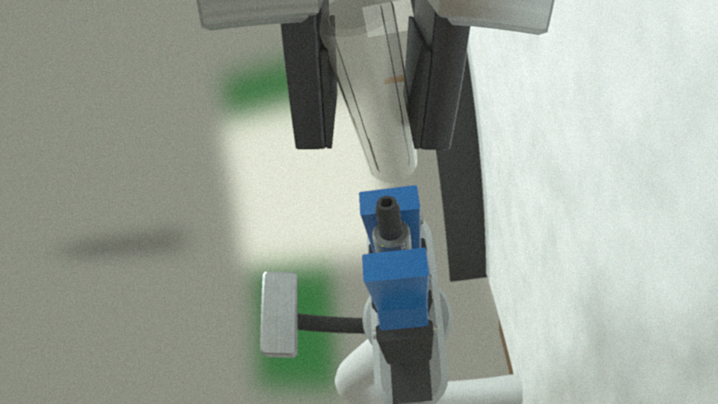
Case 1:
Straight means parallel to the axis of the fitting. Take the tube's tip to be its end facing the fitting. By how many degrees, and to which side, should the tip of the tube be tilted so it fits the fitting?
4° to the left

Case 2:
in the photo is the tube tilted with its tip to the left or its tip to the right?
right

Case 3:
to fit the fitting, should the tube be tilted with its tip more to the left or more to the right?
left

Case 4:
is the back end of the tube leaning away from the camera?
no

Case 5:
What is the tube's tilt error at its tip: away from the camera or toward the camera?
The tip is off by 18° away from the camera.

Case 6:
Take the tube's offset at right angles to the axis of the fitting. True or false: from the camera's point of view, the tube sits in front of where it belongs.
True

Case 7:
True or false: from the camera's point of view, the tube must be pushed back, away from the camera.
True

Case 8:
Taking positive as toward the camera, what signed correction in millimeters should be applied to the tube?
-11.7 mm

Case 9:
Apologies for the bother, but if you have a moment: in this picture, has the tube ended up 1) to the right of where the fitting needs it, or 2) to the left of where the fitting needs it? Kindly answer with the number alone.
1

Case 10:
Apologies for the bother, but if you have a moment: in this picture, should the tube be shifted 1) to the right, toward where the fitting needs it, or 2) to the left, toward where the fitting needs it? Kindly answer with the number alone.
2
